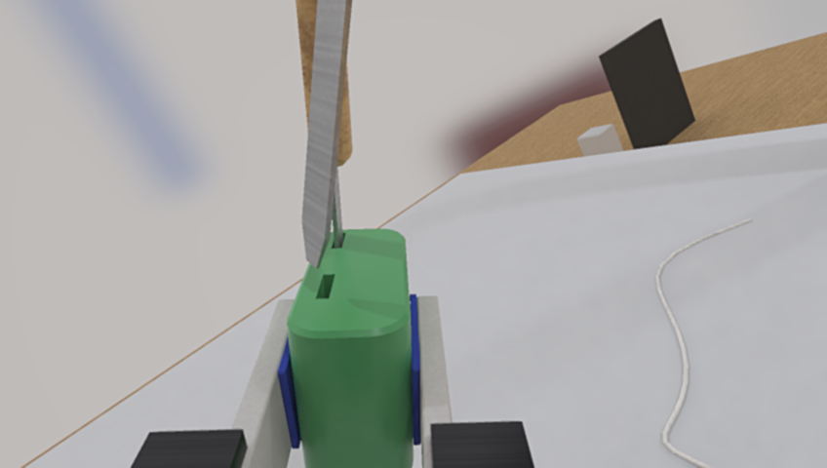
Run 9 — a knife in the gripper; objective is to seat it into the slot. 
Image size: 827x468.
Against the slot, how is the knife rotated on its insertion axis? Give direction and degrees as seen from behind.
Anticlockwise 34.7°
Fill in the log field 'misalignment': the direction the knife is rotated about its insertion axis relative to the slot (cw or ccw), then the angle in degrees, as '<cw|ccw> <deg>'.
ccw 34.7
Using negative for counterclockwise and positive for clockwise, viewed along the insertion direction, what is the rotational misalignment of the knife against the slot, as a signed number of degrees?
-34.7°
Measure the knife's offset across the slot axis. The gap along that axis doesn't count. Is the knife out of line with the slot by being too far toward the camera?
Yes
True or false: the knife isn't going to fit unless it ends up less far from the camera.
False
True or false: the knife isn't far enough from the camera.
True
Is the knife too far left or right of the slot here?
left
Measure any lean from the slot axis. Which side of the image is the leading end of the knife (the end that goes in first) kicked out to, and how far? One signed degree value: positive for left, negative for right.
9.3°
